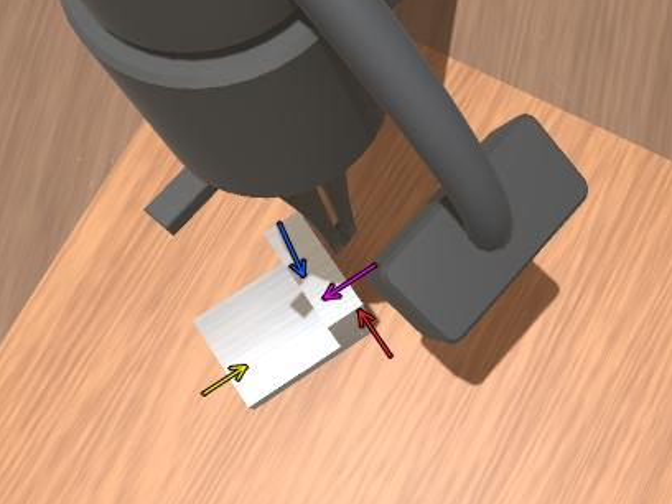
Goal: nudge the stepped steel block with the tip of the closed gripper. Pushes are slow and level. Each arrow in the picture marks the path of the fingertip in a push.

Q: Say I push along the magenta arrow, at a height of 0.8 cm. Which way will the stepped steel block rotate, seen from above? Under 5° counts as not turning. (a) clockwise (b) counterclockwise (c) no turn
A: c
